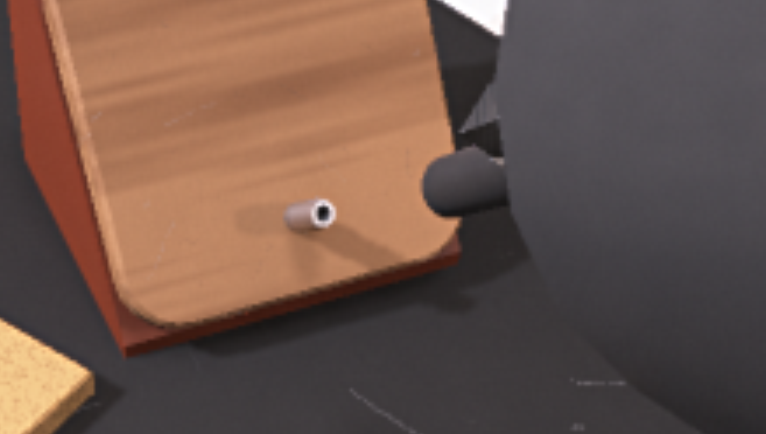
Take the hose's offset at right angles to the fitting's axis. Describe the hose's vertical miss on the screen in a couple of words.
Too far up
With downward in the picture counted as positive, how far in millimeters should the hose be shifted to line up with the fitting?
+1.1 mm
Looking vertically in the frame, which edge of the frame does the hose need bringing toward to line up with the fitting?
The bottom edge
